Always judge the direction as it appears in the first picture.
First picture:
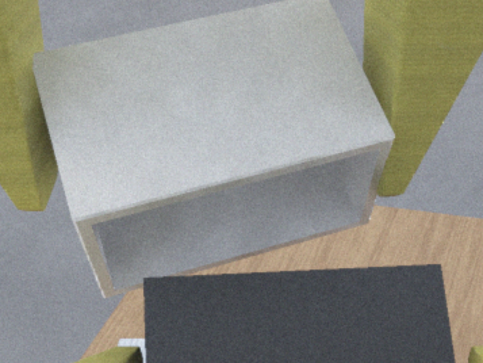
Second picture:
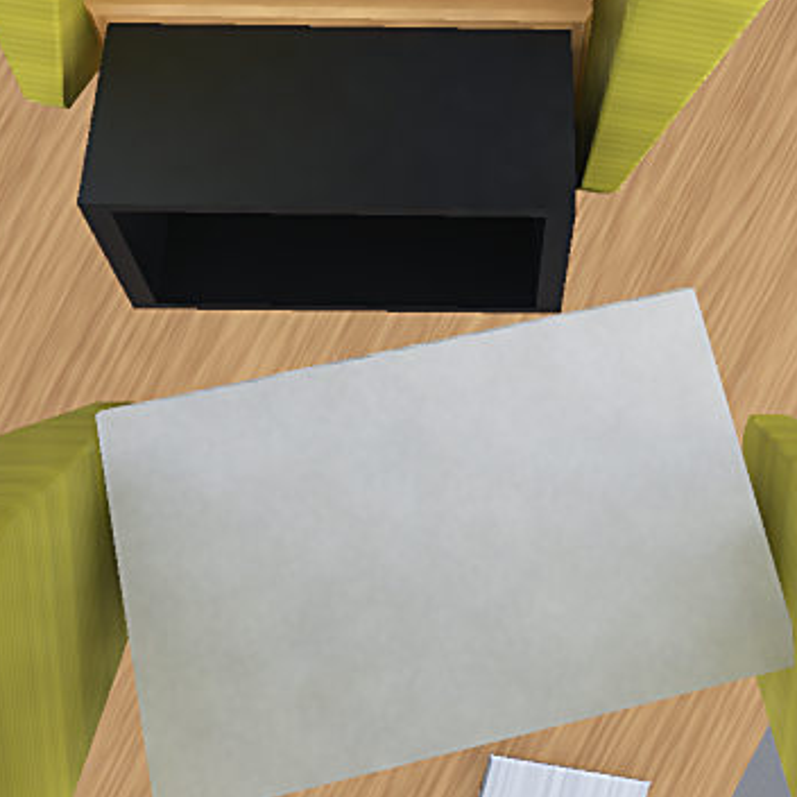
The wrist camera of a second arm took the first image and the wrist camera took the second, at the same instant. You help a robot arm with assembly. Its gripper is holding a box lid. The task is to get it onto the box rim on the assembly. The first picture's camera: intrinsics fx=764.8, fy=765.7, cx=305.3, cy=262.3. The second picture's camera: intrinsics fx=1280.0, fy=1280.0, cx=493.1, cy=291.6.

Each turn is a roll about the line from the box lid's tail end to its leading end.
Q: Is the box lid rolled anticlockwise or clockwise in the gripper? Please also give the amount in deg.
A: Anticlockwise, 1°

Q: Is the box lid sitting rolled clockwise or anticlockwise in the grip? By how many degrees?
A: Anticlockwise, 1°
